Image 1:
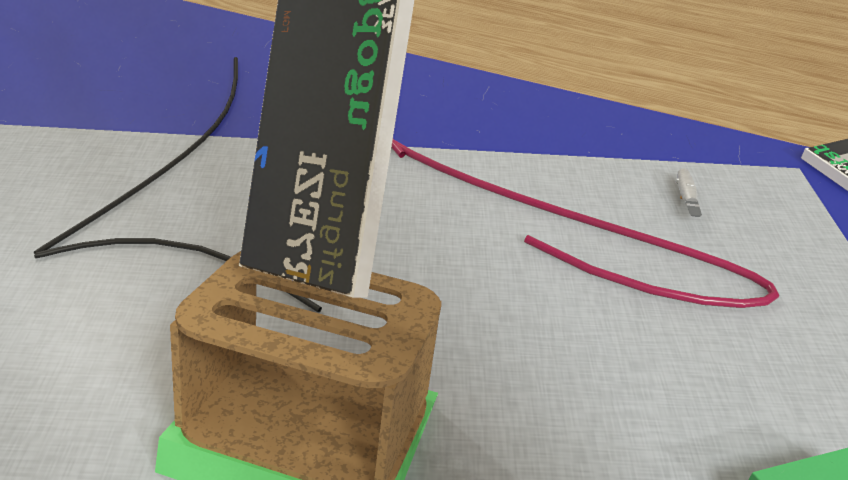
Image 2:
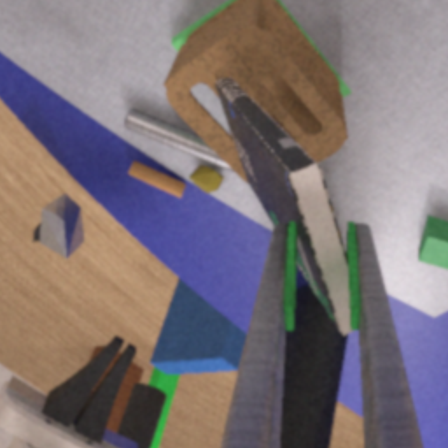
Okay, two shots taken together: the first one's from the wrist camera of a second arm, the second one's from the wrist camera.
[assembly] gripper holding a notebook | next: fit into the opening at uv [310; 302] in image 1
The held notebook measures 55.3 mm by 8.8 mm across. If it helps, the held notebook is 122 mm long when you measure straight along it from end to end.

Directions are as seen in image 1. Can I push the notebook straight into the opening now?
Not yet. Swing the notebook's tail end 6° left and 24° towards the camera, pivoting on its leading end. Turn it 23° counterclockwise, as seen from its tail end. Shift the notebook 4.4 mm right and 6.8 mm away from the camera. Then guide it straight in.
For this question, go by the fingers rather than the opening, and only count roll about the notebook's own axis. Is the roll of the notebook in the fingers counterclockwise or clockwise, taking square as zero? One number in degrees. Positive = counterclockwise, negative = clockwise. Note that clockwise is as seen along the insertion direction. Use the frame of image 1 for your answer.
15
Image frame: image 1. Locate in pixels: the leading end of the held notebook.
[298, 280]
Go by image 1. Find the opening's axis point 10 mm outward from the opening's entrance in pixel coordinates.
[311, 277]
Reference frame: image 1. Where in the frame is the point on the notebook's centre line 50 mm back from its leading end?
[321, 133]
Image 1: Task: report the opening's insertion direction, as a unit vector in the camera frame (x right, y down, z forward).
[-0.11, 0.87, 0.47]
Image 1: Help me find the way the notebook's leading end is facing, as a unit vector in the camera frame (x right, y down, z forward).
[-0.16, 0.99, 0.06]
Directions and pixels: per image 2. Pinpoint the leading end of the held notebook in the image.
[240, 131]
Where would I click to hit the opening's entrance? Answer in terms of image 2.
[257, 110]
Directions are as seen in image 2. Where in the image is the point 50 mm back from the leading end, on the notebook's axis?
[265, 167]
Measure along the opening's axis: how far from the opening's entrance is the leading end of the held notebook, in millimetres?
13.0 mm
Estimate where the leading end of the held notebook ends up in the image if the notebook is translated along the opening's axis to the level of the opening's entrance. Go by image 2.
[242, 116]
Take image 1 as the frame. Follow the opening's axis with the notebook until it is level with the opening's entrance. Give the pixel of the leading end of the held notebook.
[297, 312]
